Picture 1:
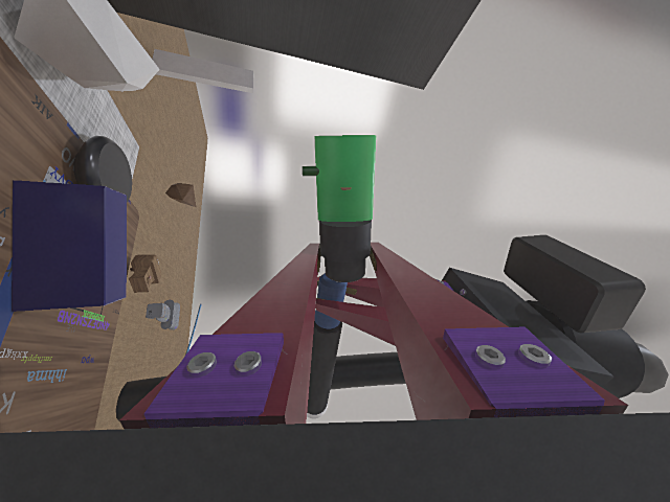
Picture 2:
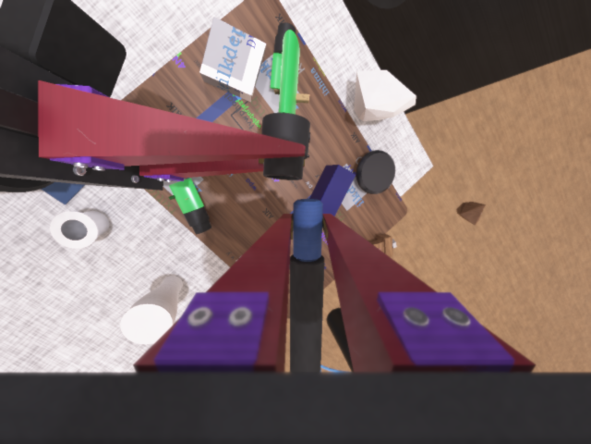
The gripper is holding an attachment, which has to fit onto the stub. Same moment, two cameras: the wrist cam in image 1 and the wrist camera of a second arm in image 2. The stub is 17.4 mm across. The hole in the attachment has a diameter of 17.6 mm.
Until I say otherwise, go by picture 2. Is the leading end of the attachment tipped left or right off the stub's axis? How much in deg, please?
Left, 4°
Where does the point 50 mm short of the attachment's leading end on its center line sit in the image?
(289, 83)
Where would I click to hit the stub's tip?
(308, 200)
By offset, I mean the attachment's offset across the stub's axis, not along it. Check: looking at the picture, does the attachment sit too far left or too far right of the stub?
Too far left
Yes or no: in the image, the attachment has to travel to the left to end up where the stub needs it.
No
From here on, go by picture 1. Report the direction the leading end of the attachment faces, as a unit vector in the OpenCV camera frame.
[0.01, 0.93, 0.37]
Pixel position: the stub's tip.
(333, 277)
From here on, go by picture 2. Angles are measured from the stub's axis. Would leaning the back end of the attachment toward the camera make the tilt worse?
No
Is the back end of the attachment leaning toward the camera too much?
No
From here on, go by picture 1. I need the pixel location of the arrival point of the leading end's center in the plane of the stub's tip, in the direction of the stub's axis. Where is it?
(341, 291)
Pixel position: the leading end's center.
(345, 272)
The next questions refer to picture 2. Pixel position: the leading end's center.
(282, 177)
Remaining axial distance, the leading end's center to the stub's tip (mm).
13 mm
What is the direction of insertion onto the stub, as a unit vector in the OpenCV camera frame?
[-0.01, 0.98, 0.21]
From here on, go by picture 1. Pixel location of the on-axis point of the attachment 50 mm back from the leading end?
(345, 175)
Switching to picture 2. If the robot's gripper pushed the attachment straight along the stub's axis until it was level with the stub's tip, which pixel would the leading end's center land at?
(283, 200)
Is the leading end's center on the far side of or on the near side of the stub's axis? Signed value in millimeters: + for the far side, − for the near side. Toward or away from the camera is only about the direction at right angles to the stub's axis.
-4
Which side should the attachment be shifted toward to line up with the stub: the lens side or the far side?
the far side
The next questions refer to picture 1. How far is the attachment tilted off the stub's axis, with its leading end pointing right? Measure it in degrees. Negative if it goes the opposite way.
9
